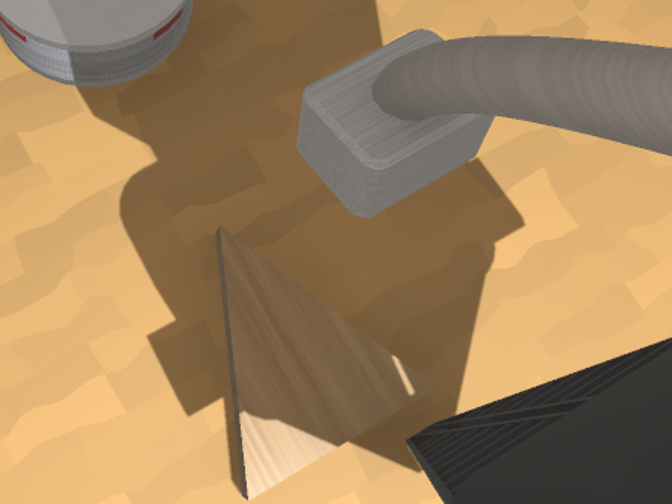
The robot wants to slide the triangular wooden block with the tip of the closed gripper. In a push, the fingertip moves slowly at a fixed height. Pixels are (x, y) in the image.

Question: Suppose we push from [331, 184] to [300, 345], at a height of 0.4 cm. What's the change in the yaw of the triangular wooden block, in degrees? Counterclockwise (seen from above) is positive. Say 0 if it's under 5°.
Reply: 0
